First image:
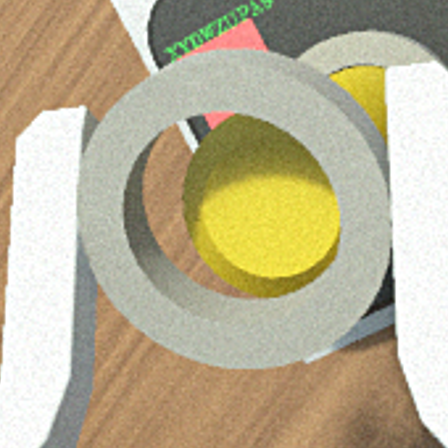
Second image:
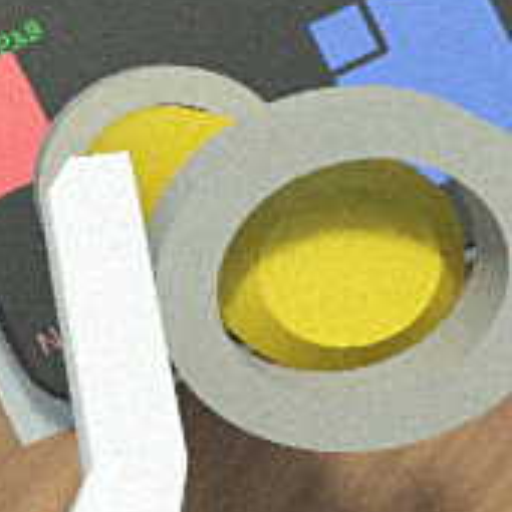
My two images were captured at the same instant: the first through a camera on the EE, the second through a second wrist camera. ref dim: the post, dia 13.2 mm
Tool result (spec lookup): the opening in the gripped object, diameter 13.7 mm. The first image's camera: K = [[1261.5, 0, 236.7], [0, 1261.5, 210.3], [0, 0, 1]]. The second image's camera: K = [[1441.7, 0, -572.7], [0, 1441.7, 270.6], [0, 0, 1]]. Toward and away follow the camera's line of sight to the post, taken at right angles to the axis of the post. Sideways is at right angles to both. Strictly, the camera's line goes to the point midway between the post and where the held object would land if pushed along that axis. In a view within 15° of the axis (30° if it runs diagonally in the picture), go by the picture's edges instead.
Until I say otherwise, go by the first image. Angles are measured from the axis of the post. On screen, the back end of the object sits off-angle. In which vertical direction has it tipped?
Down

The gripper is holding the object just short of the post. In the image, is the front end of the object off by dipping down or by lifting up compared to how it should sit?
up

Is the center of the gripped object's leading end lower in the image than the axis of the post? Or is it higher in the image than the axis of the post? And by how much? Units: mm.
Higher, 1 mm

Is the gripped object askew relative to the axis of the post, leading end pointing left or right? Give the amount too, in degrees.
0°

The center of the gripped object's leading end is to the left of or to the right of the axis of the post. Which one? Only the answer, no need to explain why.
Left
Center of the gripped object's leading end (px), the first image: [245, 200]
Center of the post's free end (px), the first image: [271, 208]
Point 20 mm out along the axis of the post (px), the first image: [184, 276]
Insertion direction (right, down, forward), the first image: [0.24, -0.17, 0.96]
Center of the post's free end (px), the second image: [348, 268]
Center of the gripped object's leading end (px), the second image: [333, 259]
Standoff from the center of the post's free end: 2 mm
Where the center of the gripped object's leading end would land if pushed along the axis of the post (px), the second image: [323, 254]
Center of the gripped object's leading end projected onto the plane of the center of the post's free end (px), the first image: [251, 196]
